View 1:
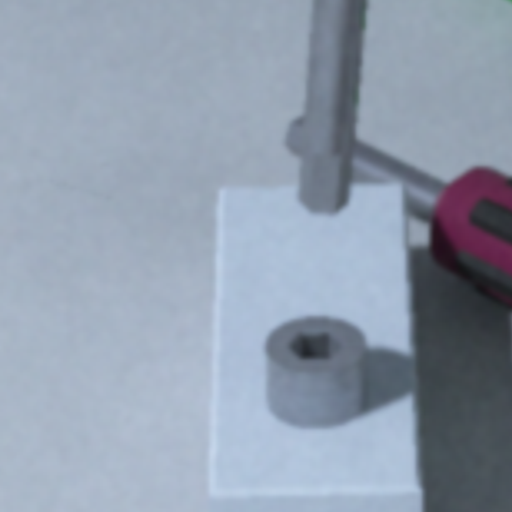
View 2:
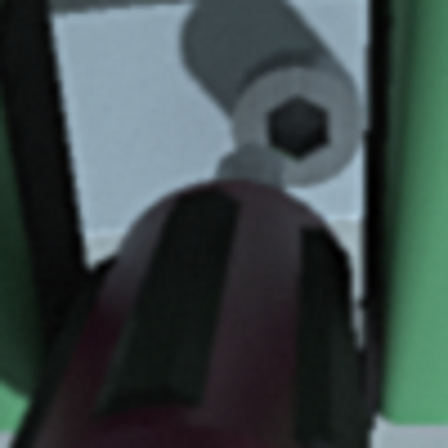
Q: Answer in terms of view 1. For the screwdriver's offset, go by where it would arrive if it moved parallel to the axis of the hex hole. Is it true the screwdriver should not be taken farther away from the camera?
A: Yes
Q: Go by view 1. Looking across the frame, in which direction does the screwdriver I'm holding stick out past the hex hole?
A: To the right.
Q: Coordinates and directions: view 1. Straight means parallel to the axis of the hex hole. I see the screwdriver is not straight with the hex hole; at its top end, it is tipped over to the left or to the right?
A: It is tipped to the right.
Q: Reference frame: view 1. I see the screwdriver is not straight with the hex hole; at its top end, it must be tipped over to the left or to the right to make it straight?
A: It must be tipped to the left.
